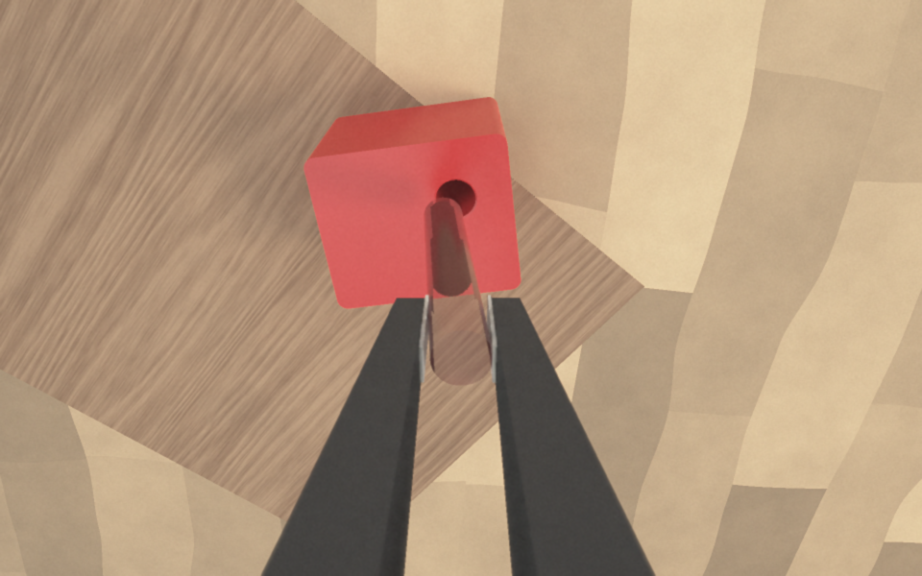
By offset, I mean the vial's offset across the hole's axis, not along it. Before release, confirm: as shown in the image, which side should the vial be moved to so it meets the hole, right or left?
Right
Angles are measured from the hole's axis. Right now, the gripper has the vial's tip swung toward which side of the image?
Left
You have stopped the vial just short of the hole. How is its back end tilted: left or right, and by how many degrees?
Right, 3°
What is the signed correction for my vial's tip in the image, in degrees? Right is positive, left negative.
3°
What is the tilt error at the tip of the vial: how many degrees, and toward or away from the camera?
4° away from the camera
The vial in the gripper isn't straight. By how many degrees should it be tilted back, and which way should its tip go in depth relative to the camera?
4°, tip toward the camera
